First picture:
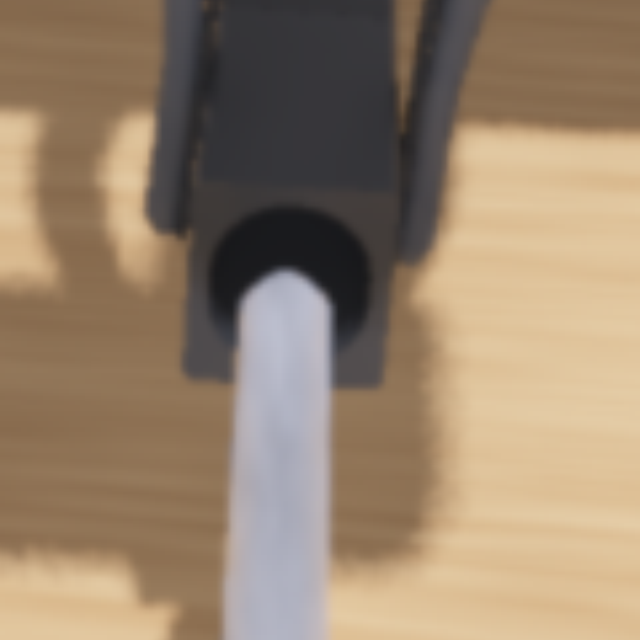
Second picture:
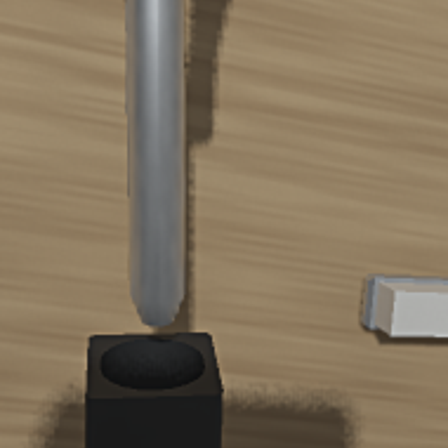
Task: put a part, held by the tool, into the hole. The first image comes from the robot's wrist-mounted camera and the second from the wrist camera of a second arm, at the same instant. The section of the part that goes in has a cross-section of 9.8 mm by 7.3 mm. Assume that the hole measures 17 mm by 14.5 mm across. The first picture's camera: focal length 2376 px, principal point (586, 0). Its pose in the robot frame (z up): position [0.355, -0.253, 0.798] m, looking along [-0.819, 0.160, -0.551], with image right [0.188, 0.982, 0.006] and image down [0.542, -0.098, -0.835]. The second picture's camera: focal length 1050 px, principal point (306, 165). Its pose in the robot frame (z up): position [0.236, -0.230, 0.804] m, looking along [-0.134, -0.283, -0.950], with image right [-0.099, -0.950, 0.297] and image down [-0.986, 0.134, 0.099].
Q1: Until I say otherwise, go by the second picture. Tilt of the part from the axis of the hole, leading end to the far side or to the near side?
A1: Near side
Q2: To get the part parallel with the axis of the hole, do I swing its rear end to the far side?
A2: No
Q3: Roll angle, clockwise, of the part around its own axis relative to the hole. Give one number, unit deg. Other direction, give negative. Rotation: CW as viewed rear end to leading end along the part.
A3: -2
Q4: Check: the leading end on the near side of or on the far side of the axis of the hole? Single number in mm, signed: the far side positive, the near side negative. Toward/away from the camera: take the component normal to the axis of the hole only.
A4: -3.8
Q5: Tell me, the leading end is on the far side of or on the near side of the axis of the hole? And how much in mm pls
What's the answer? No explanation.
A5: Near side, 3.8 mm
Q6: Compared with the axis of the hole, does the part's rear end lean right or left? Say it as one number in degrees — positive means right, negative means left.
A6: -1
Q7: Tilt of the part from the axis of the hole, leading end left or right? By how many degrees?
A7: Right, 1°
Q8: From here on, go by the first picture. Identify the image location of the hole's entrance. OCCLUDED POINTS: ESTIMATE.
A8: (289, 288)
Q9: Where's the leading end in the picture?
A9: (285, 301)
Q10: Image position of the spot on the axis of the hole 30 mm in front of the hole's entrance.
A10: (275, 492)
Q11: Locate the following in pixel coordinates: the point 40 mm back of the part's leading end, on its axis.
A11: (275, 620)
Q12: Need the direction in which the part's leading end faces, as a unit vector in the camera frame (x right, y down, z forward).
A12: [-0.10, -0.45, 0.89]
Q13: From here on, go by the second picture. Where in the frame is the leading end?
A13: (157, 318)
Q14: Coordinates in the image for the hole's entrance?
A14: (152, 363)
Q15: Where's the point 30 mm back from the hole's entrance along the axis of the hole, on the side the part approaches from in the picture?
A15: (156, 157)
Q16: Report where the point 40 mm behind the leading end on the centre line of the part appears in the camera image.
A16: (154, 23)
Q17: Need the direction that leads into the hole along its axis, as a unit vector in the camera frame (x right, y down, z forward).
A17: [-0.05, 0.97, 0.24]
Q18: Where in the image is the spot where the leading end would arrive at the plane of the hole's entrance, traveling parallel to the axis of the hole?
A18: (156, 374)
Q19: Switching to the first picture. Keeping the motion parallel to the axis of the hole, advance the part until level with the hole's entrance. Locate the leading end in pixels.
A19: (288, 251)
